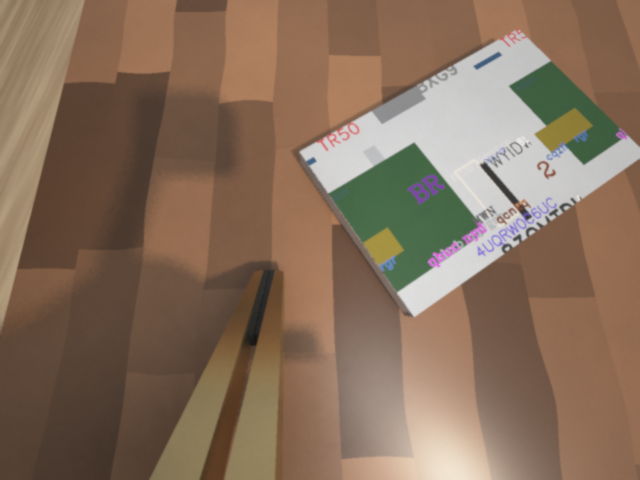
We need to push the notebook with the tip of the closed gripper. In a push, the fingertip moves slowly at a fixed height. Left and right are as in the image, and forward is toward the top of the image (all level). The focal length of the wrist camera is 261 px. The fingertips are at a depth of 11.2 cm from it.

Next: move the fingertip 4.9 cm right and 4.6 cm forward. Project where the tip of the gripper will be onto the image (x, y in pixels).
(378, 177)

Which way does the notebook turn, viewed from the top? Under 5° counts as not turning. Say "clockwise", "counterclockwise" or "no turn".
clockwise
